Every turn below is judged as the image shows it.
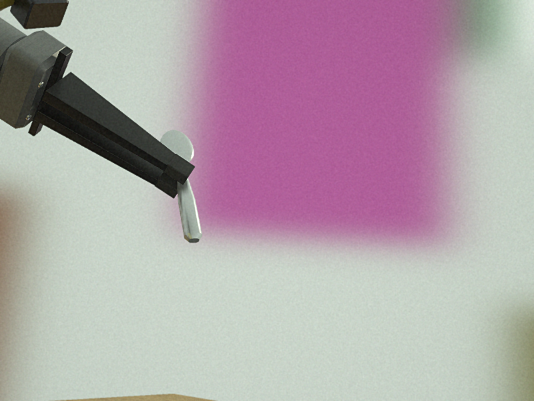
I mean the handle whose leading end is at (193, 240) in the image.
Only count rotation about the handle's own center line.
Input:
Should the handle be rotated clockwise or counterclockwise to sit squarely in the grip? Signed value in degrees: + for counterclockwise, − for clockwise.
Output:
-17
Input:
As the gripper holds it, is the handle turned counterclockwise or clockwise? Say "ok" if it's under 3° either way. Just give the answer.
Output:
counterclockwise
